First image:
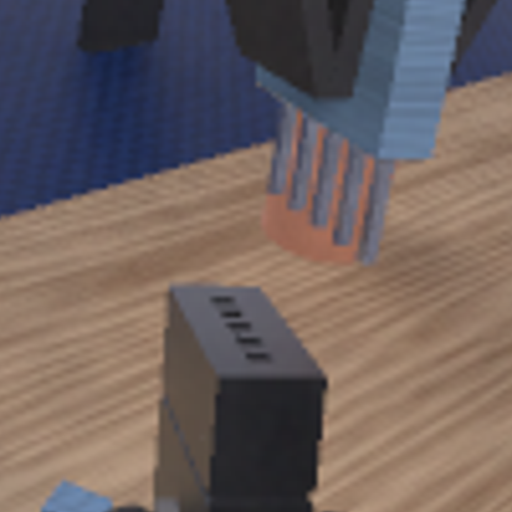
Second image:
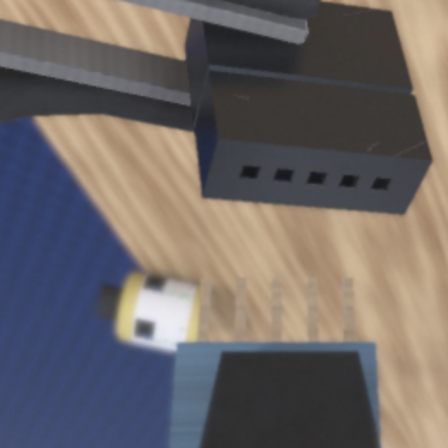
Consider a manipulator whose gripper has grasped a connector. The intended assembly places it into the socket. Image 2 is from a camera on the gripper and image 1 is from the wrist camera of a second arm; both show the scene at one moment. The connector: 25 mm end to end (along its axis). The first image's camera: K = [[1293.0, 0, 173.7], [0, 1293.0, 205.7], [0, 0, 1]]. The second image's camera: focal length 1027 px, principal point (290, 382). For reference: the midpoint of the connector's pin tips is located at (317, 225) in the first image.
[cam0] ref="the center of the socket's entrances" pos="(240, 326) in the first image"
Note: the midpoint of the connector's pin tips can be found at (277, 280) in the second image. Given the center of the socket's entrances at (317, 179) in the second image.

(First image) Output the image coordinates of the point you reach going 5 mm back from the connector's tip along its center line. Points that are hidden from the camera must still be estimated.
(328, 164)
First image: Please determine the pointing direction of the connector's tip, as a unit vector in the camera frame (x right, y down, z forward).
[-0.13, 0.93, 0.35]
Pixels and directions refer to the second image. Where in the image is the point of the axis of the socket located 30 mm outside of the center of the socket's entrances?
(367, 437)
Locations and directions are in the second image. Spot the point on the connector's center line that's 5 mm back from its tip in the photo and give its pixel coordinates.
(276, 322)
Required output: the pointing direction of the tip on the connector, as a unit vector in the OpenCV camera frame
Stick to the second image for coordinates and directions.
[0.00, -0.85, 0.52]
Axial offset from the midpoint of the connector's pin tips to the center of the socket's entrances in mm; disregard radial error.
9.9 mm
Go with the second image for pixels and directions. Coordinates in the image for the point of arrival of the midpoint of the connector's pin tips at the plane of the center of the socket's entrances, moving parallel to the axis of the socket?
(265, 205)
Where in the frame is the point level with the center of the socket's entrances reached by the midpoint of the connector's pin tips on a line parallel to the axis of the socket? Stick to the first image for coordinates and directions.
(305, 345)
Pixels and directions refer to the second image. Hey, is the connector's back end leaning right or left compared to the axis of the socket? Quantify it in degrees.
Left, 7.5°
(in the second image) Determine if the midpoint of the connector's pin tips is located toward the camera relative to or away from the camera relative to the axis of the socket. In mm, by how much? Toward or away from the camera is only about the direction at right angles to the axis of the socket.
Away, 2.4 mm
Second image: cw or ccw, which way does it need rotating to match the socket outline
cw
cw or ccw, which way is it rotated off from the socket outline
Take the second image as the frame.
ccw
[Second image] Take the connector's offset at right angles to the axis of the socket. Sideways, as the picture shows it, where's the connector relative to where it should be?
Too far left
